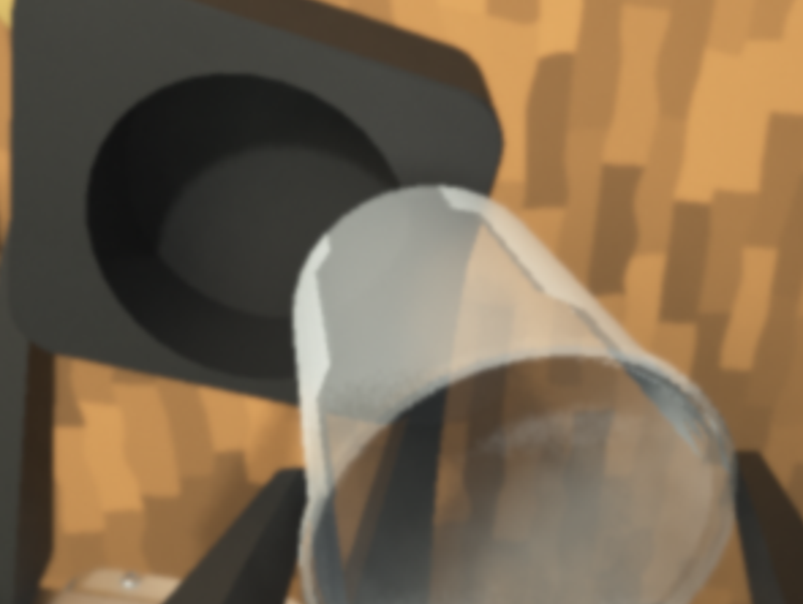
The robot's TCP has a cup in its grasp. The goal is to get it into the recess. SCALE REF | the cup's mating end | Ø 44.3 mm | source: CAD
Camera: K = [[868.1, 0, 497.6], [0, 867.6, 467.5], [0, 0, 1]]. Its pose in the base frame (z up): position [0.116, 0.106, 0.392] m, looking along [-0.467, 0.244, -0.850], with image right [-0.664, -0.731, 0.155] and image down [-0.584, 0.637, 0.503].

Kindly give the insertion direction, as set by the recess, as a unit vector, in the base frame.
[0.03, -0.11, -0.99]
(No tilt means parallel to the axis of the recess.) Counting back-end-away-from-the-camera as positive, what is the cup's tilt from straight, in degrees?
-3 degrees
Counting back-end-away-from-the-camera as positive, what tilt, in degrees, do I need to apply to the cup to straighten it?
3 degrees
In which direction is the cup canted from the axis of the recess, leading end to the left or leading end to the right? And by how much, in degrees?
9° left
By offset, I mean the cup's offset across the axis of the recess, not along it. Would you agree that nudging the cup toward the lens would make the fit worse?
No
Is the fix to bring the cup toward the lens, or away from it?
Toward the lens, 6.7 mm.
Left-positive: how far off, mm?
-29.3 mm
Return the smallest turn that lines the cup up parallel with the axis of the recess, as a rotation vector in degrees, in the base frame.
[-7, 6, -1]
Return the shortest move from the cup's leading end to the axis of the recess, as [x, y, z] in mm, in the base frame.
[27.5, 11.9, -0.4]
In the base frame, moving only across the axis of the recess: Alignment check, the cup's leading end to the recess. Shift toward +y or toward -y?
+y
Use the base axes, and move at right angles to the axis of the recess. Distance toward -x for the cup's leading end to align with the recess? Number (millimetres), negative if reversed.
-27.5
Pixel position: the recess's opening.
(254, 242)
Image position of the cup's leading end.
(427, 317)
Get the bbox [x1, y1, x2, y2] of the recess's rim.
[86, 73, 411, 378]
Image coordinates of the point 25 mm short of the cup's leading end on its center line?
(460, 390)
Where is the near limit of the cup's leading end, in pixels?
(449, 187)
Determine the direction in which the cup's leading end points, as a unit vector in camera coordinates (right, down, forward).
[-0.26, -0.57, 0.78]
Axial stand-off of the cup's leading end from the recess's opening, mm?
3.8 mm
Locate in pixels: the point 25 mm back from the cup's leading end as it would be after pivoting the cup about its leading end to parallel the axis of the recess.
(432, 394)
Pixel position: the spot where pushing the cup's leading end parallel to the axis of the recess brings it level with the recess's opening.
(427, 307)
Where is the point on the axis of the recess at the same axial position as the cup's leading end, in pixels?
(251, 251)
